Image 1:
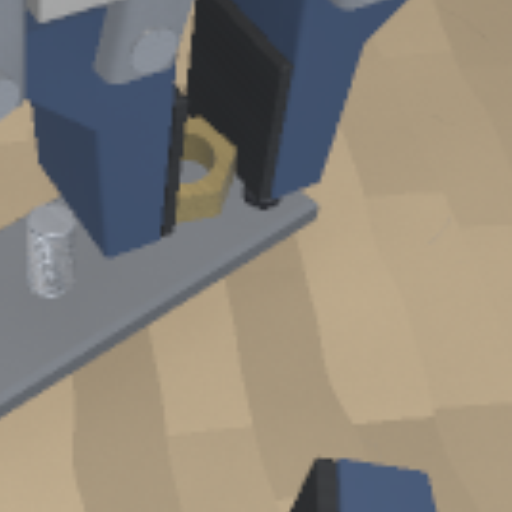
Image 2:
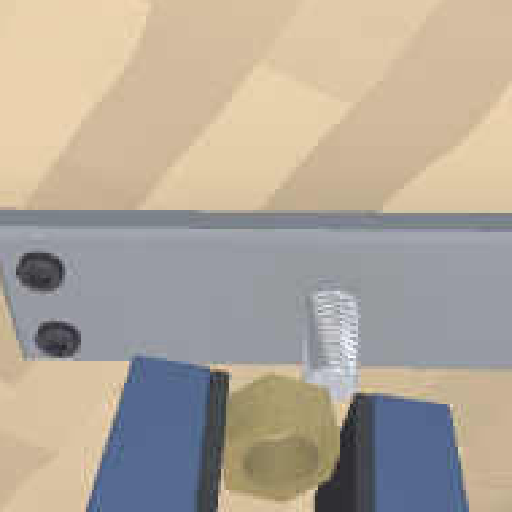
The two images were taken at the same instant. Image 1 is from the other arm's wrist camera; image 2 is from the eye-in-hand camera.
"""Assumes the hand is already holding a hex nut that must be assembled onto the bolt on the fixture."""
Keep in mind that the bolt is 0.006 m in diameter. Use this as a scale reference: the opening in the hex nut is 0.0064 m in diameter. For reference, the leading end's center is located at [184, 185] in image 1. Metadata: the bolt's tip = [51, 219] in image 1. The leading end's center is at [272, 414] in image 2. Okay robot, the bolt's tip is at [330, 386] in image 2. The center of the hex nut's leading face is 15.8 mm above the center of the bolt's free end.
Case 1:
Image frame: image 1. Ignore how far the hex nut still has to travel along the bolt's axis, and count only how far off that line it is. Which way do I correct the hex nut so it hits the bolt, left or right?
left

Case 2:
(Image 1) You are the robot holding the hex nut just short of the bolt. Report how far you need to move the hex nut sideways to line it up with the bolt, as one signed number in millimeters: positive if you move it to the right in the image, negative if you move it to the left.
-15 mm

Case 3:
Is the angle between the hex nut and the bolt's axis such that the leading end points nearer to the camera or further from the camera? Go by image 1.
further

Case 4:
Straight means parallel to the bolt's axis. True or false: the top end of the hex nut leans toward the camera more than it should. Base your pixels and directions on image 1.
True

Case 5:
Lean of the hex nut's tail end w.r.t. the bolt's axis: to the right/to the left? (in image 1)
left

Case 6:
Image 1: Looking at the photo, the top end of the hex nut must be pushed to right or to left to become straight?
right

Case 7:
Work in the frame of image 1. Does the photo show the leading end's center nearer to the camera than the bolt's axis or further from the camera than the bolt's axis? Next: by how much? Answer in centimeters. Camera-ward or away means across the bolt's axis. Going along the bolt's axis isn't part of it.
nearer, 0.9 cm

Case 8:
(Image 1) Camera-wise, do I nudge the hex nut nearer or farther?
farther
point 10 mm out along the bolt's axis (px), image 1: [52, 158]
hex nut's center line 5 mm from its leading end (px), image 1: [184, 158]
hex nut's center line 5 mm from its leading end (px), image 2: [280, 460]
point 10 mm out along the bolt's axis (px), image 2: [328, 468]
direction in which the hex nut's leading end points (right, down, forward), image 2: [-0.09, -0.64, 0.76]
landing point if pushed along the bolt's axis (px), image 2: [280, 277]
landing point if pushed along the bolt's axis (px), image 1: [173, 283]
